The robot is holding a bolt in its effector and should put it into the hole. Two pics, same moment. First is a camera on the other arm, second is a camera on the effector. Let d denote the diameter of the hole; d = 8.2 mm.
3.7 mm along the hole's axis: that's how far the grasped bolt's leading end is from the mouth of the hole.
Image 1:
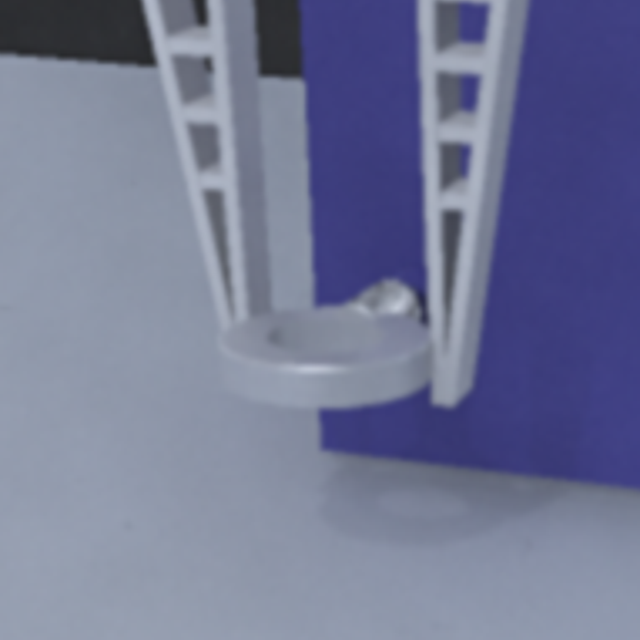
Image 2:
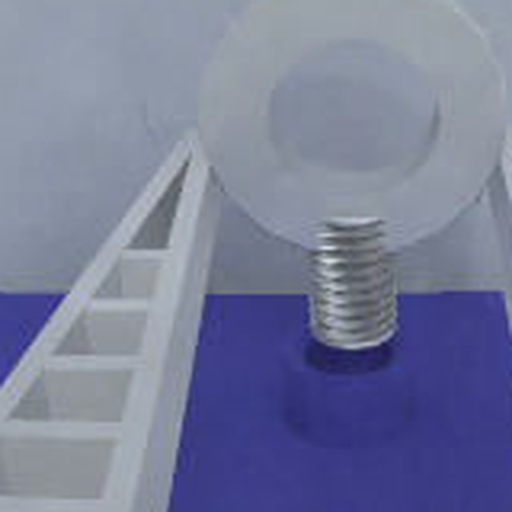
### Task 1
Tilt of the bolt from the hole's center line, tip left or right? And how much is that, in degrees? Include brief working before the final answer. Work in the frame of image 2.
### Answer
Tip at (352, 328)
30 mm back along its center line: (353, 16)
If it were straight, that would be at (348, 15)
The difference has a component of 4.8 px right
At about 12.14 px/mm, that's 4.8 / 12.14 = 0.4 mm
Its tail end leans asin(0.4 / 30) = 1° that way, so its tip points left
Answer: left, 1°

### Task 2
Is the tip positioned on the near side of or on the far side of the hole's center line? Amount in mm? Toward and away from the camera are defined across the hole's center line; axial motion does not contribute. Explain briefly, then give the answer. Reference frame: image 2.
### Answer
Image 2: tip at (352, 328), hole at (348, 346)
Image 1: tip at (394, 309), hole at (408, 322)
Let g be the gap along the axis, d the offset away from image 2's camera, and s the offset to the right in image 2
s ≈ 0.4 mm
In image 2 it looks 1.6 mm out along the axis: 0.85 g + 0.53 d = 1.6
In image 1 it looks -2.5 mm across the axis (down is positive): 0.78 d - 0.62 s = -2.5
Solving: g = 3.7 mm, d = -2.9 mm
Answer: near side, 2.9 mm

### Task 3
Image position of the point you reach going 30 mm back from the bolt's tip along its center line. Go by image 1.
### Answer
(298, 374)

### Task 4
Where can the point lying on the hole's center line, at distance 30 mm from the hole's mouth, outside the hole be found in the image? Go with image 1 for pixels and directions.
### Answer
(318, 389)

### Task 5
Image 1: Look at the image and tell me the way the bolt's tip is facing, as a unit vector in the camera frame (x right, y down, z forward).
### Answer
[0.30, -0.40, 0.87]

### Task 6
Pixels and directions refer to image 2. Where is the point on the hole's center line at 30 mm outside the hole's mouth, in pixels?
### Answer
(343, 46)

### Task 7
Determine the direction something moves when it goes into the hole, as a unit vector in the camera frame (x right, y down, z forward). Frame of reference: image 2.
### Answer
[0.01, 0.95, 0.31]

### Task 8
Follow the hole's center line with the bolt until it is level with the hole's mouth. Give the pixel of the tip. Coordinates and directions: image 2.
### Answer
(353, 362)

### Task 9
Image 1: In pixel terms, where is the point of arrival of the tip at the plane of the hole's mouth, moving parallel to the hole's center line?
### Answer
(404, 301)
